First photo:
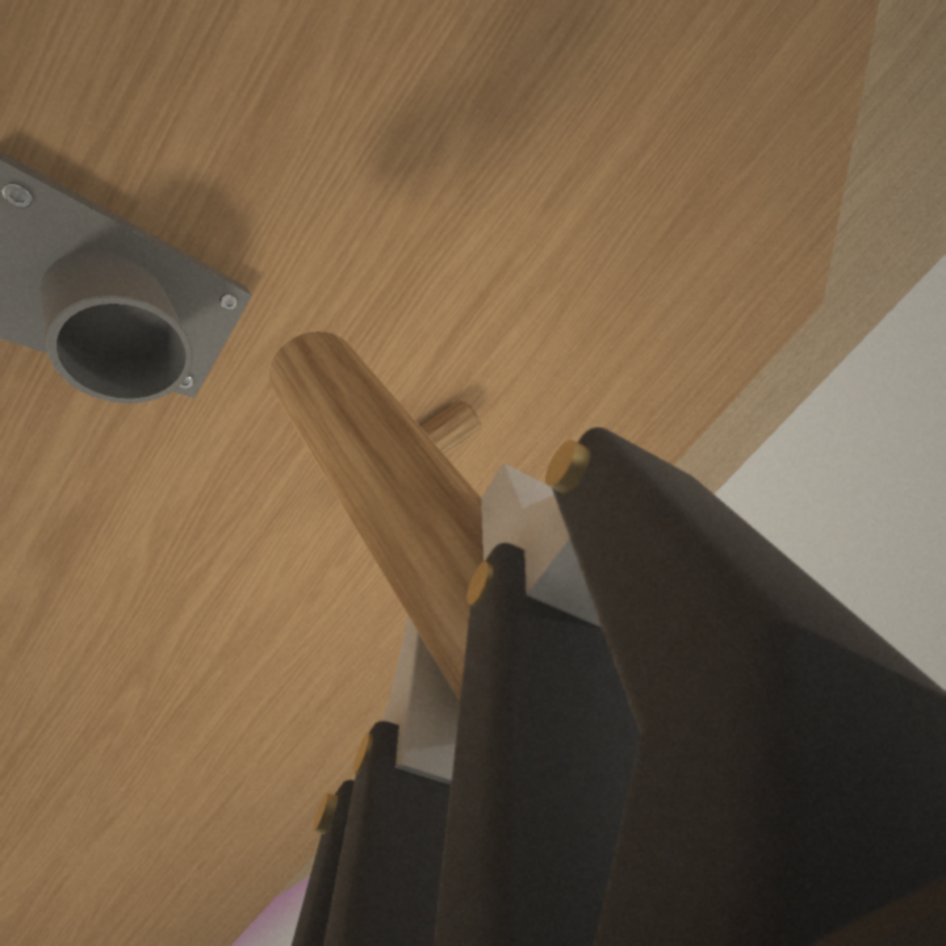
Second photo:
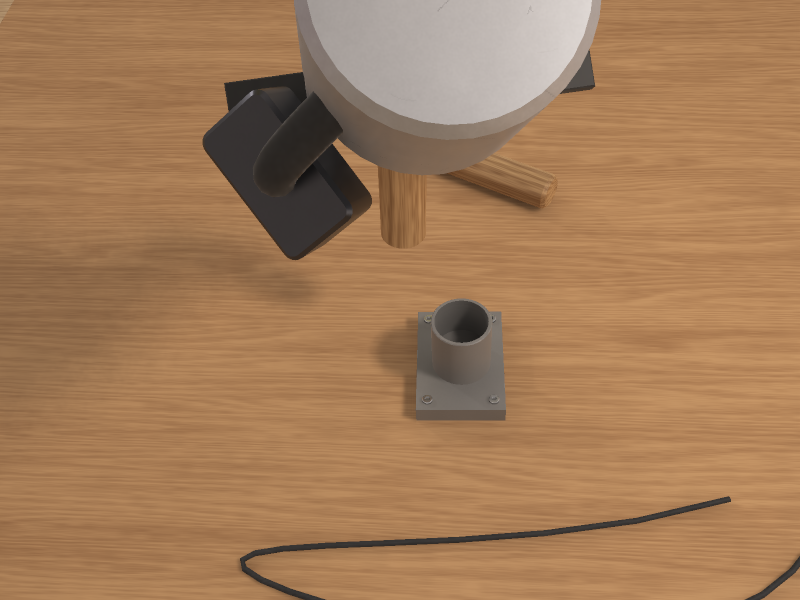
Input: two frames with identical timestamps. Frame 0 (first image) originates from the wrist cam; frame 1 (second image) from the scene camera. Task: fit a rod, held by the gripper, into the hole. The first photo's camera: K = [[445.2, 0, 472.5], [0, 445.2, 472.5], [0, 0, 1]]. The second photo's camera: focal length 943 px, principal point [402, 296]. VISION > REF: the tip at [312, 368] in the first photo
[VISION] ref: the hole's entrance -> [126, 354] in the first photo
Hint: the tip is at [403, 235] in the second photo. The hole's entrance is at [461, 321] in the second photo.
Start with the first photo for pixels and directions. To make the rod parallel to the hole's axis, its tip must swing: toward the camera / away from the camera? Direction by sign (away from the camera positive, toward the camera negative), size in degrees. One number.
+1.4

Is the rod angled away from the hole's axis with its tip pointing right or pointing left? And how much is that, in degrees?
right, 1.0°

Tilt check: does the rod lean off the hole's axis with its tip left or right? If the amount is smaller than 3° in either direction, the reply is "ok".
ok

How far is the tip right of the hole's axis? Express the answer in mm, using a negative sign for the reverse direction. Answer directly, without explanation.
+35
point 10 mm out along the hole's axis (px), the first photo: [132, 373]
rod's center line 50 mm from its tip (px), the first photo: [416, 511]
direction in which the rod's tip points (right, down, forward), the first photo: [-0.56, -0.63, 0.53]
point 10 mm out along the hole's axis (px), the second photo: [461, 307]
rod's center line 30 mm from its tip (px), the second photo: [402, 186]
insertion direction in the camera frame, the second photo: [0.05, 0.65, 0.76]
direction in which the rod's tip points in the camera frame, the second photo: [0.02, 0.66, 0.75]
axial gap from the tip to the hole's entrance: 34 mm
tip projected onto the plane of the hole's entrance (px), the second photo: [406, 283]
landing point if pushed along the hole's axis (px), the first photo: [266, 310]

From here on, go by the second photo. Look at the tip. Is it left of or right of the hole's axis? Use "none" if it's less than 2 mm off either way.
left

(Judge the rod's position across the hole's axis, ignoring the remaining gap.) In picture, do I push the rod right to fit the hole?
Yes

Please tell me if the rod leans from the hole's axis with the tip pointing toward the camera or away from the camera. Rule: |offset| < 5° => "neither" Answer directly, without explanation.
neither
